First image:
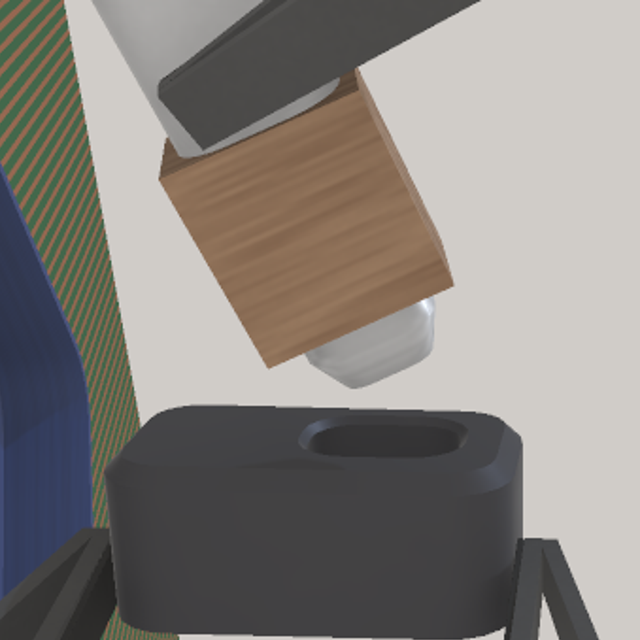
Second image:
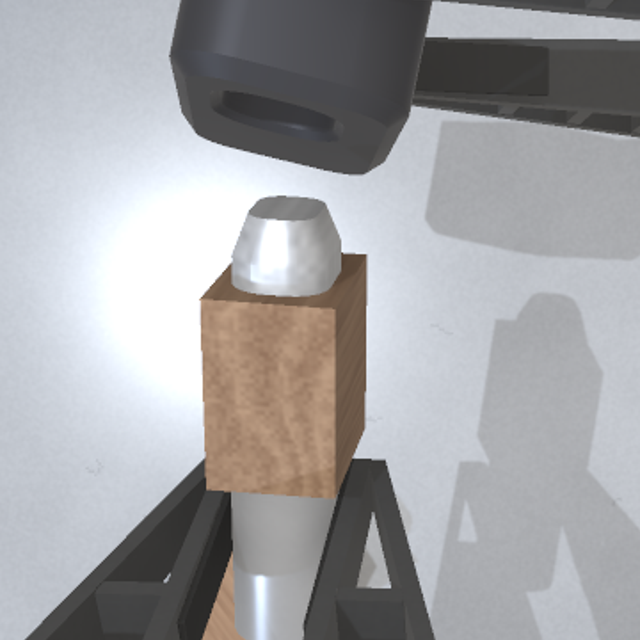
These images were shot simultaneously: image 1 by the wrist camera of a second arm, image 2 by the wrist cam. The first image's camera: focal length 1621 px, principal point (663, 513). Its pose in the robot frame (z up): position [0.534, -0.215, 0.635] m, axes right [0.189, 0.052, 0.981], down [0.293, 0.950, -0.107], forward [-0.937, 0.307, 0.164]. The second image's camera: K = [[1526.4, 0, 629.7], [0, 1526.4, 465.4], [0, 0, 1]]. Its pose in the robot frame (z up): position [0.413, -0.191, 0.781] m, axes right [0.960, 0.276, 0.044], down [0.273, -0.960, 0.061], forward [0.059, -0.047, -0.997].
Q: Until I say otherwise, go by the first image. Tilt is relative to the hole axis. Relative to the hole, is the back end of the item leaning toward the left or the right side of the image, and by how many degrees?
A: Toward the left side, 24 degrees

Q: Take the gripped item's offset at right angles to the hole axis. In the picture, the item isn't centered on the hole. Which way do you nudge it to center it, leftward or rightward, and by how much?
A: Leftward, 1 mm

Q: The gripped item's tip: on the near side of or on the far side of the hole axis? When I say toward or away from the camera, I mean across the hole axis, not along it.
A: near side

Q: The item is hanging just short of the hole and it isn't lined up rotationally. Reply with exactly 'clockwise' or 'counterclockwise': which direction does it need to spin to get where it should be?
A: clockwise

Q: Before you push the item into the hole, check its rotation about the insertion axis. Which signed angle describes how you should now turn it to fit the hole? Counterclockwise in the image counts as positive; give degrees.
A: -11°

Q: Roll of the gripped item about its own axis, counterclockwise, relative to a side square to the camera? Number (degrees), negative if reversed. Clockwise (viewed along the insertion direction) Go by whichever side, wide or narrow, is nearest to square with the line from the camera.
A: -7

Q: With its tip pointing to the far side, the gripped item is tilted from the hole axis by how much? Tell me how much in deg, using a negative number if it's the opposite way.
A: +8

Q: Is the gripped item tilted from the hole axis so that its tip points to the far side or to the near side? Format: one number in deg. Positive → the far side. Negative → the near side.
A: +8
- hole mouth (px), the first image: (384, 435)
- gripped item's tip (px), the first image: (389, 361)
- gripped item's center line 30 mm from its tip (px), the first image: (231, 62)
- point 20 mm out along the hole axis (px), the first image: (376, 228)
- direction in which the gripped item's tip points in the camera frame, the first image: [0.35, 0.78, 0.52]
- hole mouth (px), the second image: (277, 117)
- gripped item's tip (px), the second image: (287, 208)
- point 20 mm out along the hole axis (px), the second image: (234, 327)
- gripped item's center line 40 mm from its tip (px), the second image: (291, 588)
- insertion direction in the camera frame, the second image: [0.20, -0.98, 0.01]
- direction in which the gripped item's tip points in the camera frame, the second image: [0.08, -0.91, -0.40]
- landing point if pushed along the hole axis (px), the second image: (304, 122)
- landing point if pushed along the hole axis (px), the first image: (392, 444)
